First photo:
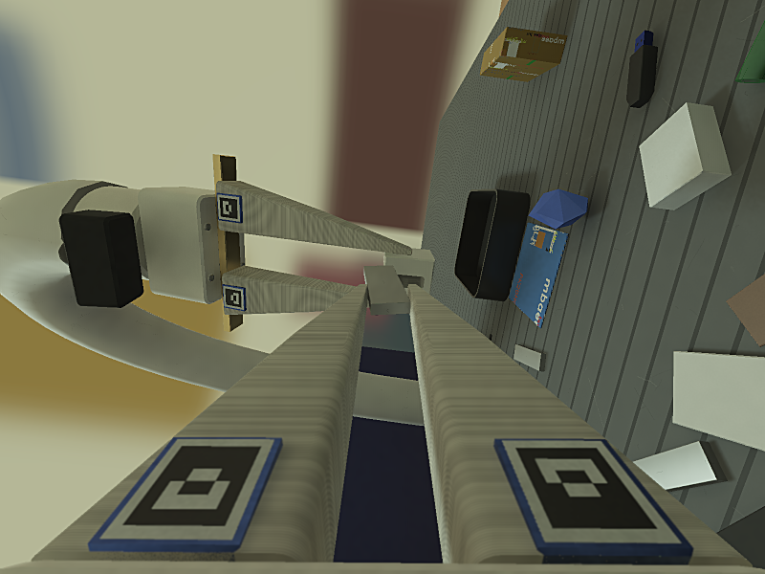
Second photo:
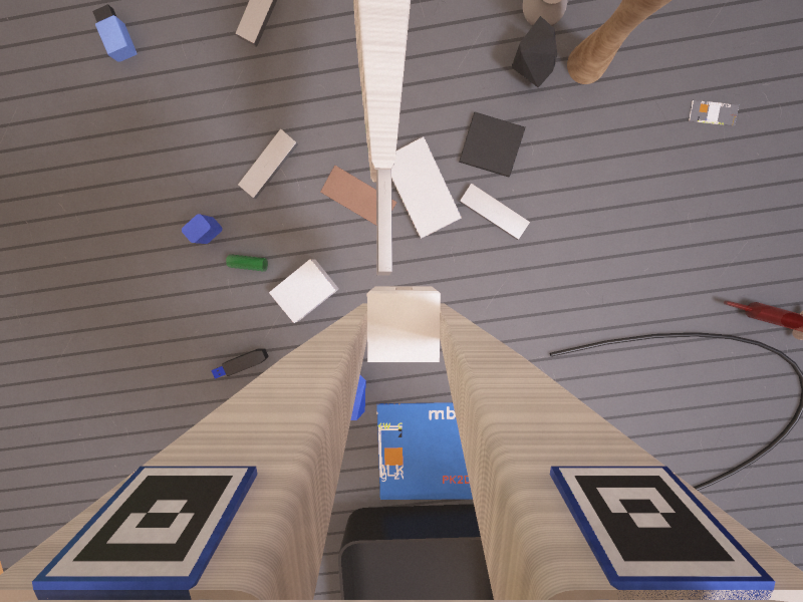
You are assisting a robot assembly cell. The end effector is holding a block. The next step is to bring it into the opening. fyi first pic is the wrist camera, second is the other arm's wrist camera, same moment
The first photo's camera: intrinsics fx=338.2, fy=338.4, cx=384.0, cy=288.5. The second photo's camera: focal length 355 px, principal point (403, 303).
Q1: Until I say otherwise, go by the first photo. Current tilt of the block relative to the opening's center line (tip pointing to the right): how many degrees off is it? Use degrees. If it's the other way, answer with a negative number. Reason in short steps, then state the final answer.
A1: Tip at (378, 269)
50 mm back along its center line: (388, 301)
If it were straight, that would be at (375, 301)
The difference has a component of 13.2 px to the right
At about 2.29 px/mm, that's 13.2 / 2.29 = 5.8 mm
Its tail end leans asin(5.8 / 50) = 7° that way, so its tip points to the left
Final answer: -7
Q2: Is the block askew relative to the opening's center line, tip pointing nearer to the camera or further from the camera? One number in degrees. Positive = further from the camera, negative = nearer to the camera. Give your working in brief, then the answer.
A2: If it were straight, the block would be seen about 16° from end-on
It's seen about 17° from end-on
Its tail end leans 17 - 16 = 1° further from the camera, so its tip points nearer to the camera
Final answer: -1
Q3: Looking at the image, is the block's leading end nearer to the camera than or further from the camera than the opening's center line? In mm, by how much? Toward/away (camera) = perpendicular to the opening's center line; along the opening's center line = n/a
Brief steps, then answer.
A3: The first photo: tip at (378, 269), opening at (407, 281)
The second photo: tip at (384, 273), opening at (403, 288)
Let g be the gap along the axis, d the offset away from the first photo's camera, and s the offset to the right in the first photo
s ≈ -16.9 mm
In the first photo it looks -9.6 mm out along the axis: 0.31 g + 0.94 d + 0.12 s = -9.6
In the second photo it looks 5.8 mm out along the axis: 1.0 g + 0.01 d + 0.07 s = 5.8
Solving: g = 7.1 mm, d = -10.4 mm
Final answer: nearer, 10.4 mm
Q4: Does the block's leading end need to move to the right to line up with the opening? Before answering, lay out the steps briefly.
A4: Tip at (378, 269), opening at (407, 281)
Gap along the axis ≈ 7.0 mm
Pushed straight in, it lands at (378, 266)
Its miss has a component of 28.1 px to the left
Scale that way ≈ 1.67 px/mm
Offset = 28.1 / 1.67 = 16.8 mm
Final answer: yes
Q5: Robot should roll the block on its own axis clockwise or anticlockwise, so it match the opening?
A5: clockwise
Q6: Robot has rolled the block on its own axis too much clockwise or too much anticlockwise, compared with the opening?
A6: anticlockwise
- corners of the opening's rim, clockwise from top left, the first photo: (392, 273), (424, 276), (423, 289), (390, 286)
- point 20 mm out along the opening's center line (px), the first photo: (409, 292)
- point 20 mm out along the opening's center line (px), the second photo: (403, 242)
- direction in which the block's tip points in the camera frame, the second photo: [0.01, 1.00, -0.01]
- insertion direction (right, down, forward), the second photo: [0.00, 0.99, 0.11]
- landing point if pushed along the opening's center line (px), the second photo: (384, 291)
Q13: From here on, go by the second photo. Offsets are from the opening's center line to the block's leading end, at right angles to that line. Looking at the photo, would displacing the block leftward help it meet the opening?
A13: No
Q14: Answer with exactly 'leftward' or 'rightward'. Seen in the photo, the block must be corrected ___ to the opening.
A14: rightward
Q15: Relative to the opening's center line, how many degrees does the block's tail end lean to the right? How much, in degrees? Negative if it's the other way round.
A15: 0
